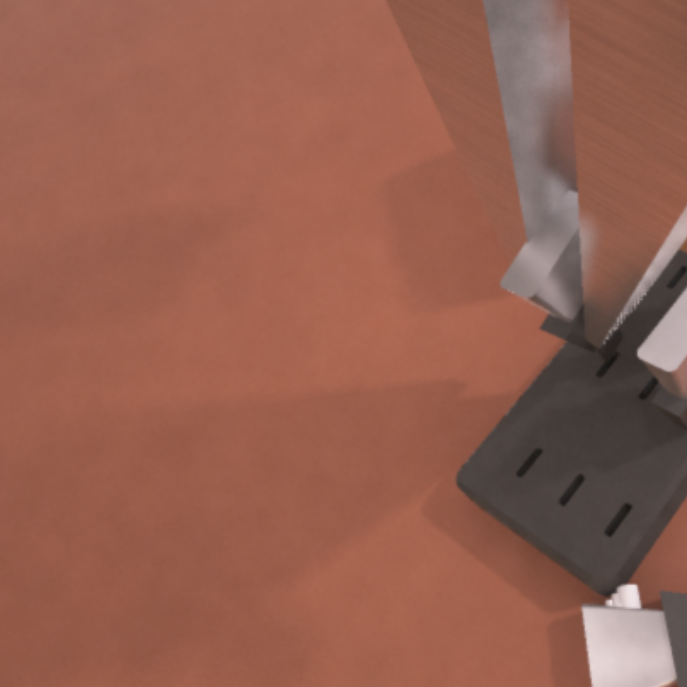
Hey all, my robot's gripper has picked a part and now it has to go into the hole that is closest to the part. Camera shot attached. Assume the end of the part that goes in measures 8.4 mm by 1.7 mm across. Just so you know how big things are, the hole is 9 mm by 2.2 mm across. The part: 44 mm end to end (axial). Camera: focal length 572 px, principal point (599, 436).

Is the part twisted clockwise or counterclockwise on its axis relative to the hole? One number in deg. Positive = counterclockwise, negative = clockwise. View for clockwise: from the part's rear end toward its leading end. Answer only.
+2
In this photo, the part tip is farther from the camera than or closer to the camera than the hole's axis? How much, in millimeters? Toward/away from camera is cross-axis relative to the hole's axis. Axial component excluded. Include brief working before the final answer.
Leading end at (613, 348), hole at (607, 364)
Gap along the axis ≈ 2.9 mm
Pushed straight in, it lands at (615, 355)
Its miss has a component of 6.1 px farther from the camera
Scale that way ≈ 3.05 px/mm
Offset = 6.1 / 3.05 = 2.0 mm
=> farther, 2.0 mm
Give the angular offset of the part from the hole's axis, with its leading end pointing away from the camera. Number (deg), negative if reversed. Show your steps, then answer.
If it were straight, the part would be seen about 38° from end-on
It's seen about 33° from end-on
Its rear end leans 38 - 33 = 5° closer to the camera, so its leading end points farther from the camera
=> +5
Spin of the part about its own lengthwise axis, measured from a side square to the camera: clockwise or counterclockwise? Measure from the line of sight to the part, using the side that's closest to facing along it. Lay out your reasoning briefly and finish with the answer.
Across its leading end, its midline runs from (605, 361) to (621, 336)
Square to the camera, that would run from (600, 357) to (626, 340)
So it's rolled about 30° counterclockwise
=> counterclockwise
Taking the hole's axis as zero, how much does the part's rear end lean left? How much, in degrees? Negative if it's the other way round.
+8
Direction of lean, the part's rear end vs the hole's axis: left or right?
left
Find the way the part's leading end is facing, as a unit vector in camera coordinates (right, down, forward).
[0.31, 0.32, 0.89]
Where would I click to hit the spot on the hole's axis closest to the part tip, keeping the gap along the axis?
(605, 357)
